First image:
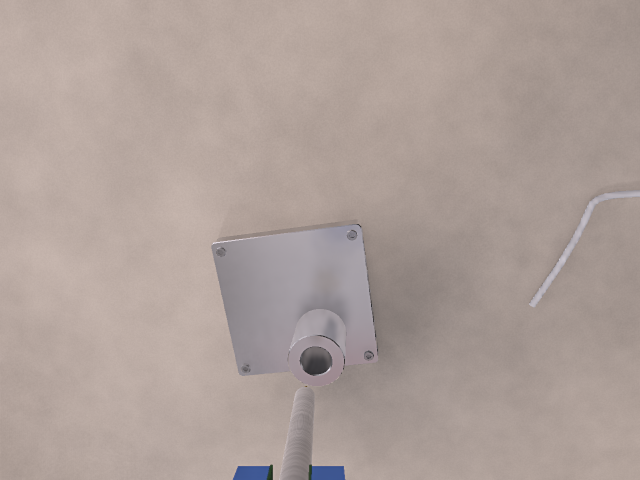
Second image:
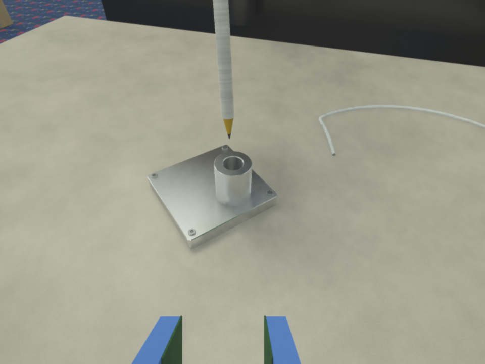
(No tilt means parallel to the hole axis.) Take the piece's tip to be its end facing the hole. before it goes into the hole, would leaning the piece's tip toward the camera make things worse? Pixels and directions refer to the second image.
yes
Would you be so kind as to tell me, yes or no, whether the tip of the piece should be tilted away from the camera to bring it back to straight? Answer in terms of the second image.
Yes
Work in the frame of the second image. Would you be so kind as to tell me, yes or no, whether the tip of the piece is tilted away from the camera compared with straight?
No
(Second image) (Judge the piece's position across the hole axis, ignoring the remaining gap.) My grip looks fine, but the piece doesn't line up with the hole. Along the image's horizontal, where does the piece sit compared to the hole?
To the left of it.
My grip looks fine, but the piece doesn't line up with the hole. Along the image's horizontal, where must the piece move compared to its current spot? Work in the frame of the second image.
To the right of it.
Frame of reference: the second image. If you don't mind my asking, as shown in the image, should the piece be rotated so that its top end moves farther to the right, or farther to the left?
Its top end should move 3° farther to the right.
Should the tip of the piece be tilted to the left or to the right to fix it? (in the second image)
The tip should be tilted to the left.
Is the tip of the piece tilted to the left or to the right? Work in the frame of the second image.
The tip is tilted to the right.
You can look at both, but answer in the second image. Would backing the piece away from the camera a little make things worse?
No
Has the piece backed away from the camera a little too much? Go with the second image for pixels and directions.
No
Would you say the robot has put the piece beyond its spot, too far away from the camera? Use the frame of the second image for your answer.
No
